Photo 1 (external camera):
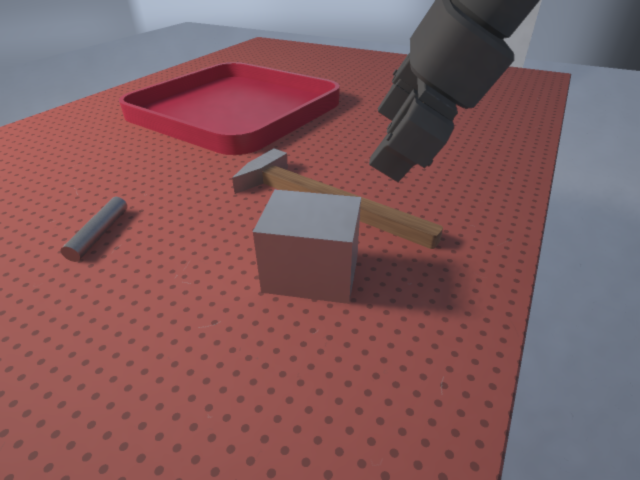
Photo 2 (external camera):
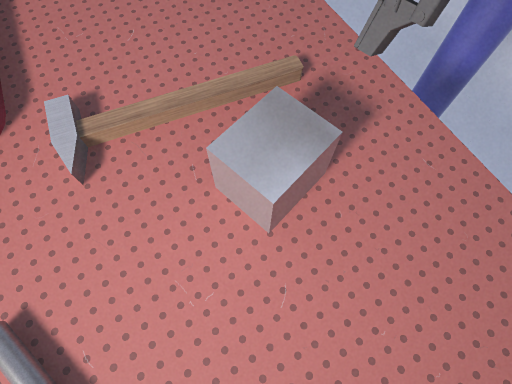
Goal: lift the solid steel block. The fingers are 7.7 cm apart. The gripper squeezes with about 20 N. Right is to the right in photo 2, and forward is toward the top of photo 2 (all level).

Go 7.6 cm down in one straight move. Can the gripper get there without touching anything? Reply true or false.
true
